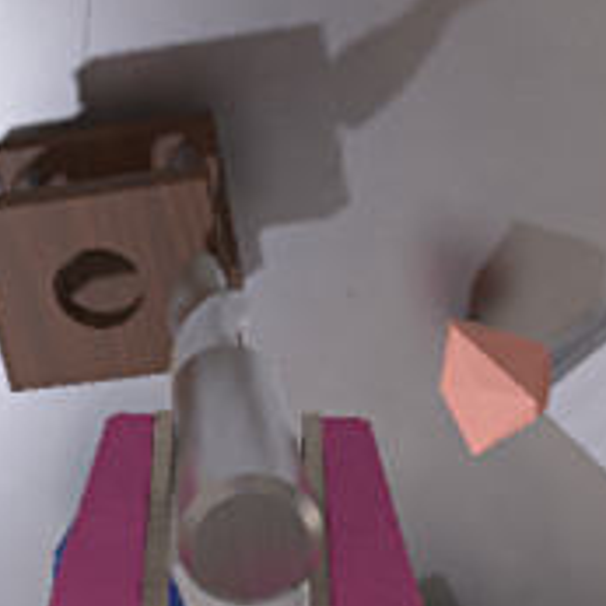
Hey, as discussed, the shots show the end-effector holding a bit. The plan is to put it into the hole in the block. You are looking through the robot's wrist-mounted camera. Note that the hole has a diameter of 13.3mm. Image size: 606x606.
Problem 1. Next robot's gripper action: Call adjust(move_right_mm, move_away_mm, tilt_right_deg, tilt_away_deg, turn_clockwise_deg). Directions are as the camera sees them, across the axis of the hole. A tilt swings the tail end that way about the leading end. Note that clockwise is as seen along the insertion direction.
adjust(-15.5, 4.8, -2, 15, 0)

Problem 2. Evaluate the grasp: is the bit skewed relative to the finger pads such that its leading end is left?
Yes

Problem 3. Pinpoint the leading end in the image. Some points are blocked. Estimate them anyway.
(208, 288)

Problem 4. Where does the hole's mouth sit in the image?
(98, 289)

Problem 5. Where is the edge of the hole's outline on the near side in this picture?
(103, 248)

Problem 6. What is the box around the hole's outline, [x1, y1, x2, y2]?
[53, 247, 144, 328]

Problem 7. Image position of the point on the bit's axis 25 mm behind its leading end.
(216, 336)

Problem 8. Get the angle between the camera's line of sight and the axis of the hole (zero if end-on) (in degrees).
29

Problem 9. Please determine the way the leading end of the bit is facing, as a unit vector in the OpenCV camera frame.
[-0.10, -0.14, 0.99]

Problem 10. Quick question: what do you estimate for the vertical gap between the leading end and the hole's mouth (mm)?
4.1

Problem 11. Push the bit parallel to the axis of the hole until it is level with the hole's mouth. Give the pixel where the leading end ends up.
(209, 275)

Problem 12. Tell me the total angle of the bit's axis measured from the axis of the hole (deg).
15
